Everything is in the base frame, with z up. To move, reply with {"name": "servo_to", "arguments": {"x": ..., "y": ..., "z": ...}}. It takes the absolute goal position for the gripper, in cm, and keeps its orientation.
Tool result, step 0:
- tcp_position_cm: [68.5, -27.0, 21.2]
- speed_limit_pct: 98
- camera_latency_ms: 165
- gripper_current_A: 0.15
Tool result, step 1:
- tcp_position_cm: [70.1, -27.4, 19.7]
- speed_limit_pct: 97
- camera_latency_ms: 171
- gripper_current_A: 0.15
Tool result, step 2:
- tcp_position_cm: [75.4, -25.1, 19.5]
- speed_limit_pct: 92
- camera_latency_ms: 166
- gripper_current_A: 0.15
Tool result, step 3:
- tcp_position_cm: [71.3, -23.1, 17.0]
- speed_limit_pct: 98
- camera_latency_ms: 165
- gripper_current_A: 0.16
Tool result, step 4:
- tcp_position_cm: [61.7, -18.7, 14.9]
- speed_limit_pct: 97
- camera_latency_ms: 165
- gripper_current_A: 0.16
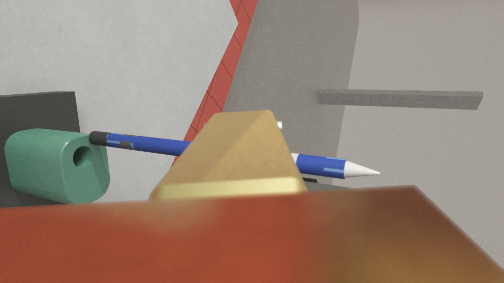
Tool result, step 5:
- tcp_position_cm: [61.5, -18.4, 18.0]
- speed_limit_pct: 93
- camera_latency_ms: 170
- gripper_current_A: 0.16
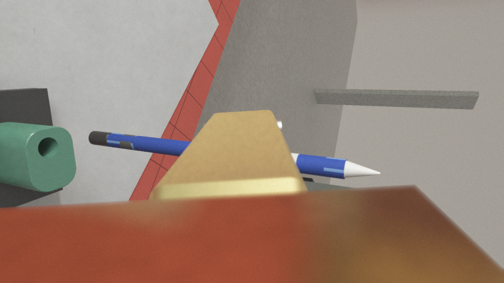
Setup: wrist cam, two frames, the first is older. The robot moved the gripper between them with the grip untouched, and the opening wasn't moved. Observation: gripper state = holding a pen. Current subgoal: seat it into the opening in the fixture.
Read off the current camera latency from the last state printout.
170 ms

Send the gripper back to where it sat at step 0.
{"name": "servo_to", "arguments": {"x": 68.5, "y": -27.0, "z": 21.2}}

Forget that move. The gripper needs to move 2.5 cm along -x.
{"name": "servo_to", "arguments": {"x": 59.0, "y": -18.4, "z": 18.0}}
